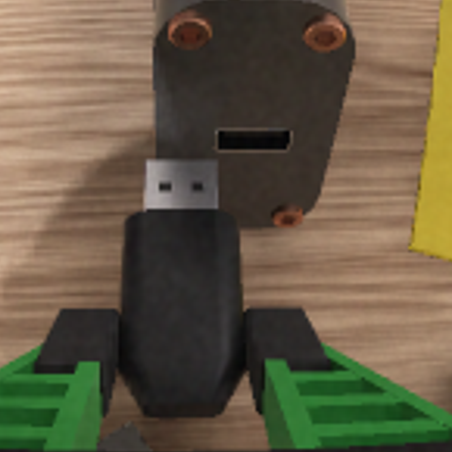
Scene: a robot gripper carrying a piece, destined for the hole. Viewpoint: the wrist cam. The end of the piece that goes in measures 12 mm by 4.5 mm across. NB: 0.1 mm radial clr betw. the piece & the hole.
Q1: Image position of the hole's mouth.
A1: [253, 140]
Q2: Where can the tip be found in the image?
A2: [181, 167]
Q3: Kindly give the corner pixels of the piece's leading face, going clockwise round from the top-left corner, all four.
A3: [145, 159], [217, 159], [216, 175], [146, 175]
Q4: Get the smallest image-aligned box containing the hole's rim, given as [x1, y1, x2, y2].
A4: [215, 130, 291, 149]
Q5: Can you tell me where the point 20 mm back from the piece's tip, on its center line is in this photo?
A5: [181, 269]
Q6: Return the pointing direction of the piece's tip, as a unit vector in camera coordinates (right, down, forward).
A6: [-0.03, -0.85, 0.52]
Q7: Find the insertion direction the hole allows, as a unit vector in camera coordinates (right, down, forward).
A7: [-0.03, -0.85, 0.52]
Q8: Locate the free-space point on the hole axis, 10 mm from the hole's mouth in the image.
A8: [257, 188]
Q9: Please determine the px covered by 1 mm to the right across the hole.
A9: 6.0
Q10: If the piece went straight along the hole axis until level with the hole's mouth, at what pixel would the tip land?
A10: [181, 156]
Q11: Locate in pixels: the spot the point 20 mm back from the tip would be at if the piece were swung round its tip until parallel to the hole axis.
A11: [181, 269]
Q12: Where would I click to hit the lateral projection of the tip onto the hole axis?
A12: [254, 151]
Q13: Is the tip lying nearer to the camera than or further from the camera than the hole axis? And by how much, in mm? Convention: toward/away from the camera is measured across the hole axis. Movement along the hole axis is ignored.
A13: Further, 3.6 mm
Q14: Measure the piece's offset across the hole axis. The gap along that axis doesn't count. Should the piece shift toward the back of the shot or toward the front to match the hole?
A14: Toward the front
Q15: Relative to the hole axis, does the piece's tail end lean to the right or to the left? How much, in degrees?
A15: 0°
